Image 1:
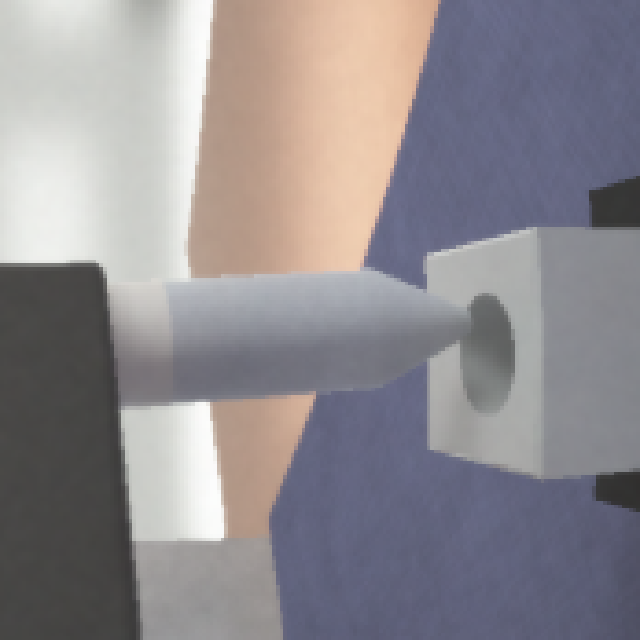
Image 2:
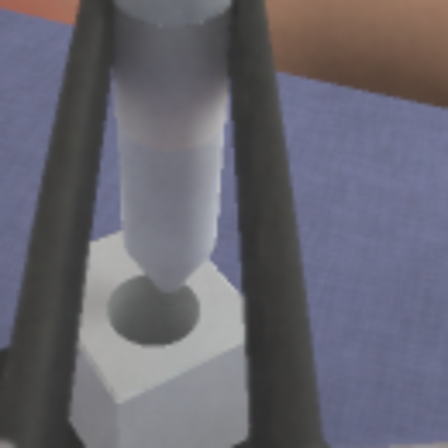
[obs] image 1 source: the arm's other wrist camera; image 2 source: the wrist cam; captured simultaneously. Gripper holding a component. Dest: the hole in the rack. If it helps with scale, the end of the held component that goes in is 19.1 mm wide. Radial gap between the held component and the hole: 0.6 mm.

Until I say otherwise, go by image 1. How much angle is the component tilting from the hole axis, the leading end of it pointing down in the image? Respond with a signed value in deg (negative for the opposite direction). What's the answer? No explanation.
-3

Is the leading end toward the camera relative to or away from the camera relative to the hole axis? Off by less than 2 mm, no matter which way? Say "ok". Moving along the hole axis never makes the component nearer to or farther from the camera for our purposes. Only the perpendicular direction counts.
Away

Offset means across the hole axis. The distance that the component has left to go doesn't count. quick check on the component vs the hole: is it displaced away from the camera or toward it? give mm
away from the camera, 2.7 mm
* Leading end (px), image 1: [465, 322]
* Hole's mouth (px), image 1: [485, 354]
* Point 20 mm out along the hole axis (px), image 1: [375, 358]
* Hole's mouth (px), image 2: [153, 309]
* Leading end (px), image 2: [168, 284]
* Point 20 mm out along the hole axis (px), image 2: [154, 249]
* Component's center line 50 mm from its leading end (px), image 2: [170, 118]
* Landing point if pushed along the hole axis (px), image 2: [168, 291]
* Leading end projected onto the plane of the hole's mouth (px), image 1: [477, 321]

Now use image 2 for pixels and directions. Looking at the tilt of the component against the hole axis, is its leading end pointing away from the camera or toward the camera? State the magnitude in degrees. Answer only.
Away, 3°

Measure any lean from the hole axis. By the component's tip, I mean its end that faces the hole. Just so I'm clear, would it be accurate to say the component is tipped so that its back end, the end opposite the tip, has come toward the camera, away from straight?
Yes

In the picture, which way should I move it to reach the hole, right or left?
left

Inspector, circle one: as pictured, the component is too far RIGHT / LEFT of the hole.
Right

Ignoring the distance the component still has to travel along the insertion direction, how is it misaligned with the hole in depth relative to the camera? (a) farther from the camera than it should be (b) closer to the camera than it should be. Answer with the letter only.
a

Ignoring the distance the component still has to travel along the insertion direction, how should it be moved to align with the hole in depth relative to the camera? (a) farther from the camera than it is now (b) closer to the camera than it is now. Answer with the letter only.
b
